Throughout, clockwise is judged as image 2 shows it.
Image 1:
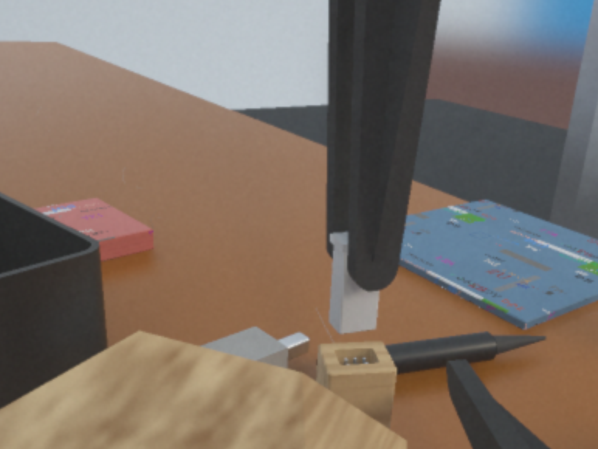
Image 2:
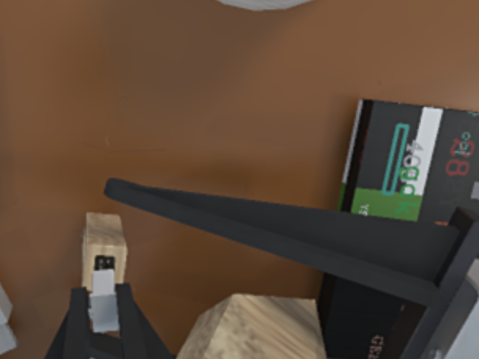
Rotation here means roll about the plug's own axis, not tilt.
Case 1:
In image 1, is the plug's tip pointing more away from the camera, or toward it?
Away
